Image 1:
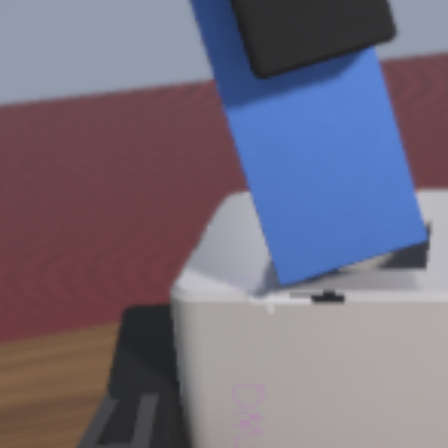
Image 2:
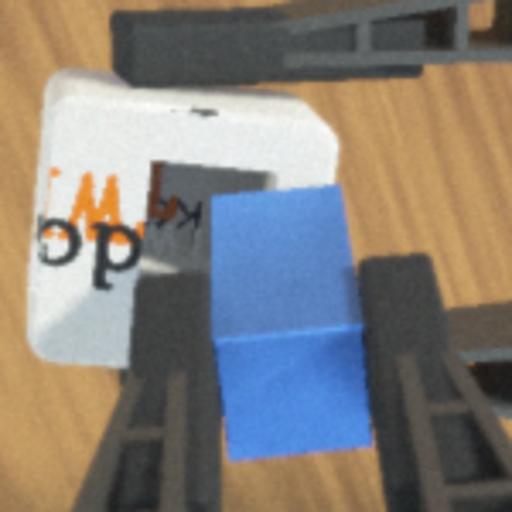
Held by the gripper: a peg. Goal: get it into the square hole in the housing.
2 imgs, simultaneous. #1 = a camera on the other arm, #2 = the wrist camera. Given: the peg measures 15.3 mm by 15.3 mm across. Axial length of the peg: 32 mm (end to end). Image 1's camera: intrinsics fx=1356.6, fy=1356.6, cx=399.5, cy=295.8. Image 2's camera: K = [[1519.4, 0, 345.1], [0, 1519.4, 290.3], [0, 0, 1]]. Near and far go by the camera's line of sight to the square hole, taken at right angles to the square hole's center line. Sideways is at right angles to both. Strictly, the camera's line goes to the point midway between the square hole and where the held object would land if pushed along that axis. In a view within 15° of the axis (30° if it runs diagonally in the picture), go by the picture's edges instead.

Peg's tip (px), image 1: (345, 248)
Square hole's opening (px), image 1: (359, 244)
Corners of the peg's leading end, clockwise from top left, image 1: (270, 255), (403, 213), (428, 241), (281, 287)
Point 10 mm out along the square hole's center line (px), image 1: (356, 157)
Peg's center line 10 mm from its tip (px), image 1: (318, 157)
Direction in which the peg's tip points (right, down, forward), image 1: [0.27, 0.92, 0.27]
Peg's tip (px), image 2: (282, 245)
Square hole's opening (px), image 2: (208, 228)
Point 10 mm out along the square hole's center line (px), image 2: (217, 250)
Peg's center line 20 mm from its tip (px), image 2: (289, 333)
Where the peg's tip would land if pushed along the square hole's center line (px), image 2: (278, 239)
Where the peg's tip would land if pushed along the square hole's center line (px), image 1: (346, 273)
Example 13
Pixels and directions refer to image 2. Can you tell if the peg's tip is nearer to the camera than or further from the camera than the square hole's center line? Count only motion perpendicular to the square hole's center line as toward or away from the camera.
Further
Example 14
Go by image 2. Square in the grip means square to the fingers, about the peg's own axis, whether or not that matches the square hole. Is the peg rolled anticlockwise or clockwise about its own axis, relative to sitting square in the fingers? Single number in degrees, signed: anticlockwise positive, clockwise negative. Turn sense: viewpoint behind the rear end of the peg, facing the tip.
+1
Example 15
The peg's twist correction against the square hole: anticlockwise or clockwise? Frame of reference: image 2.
The twist correction is clockwise.
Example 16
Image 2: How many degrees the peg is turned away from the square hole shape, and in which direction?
14° counterclockwise
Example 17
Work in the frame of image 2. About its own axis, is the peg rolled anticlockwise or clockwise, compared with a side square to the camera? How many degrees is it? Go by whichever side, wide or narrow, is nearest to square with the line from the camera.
1° anticlockwise
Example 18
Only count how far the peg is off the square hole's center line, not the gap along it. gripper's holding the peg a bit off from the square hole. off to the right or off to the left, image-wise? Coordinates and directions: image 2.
to the right
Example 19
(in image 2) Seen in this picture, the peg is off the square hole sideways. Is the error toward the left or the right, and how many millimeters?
Toward the right, 7.1 mm
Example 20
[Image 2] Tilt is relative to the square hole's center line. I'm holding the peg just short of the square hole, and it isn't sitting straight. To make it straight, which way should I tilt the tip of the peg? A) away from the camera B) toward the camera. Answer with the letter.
A
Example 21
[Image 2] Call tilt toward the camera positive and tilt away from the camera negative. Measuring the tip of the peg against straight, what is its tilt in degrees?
+10°
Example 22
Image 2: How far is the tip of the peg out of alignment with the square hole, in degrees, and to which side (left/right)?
12 degrees, right
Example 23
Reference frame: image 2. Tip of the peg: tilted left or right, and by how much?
Right by 12°
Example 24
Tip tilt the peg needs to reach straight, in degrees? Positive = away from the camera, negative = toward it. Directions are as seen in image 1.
+6°
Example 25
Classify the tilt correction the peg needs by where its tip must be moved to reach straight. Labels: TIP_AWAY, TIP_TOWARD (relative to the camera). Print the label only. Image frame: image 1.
TIP_AWAY
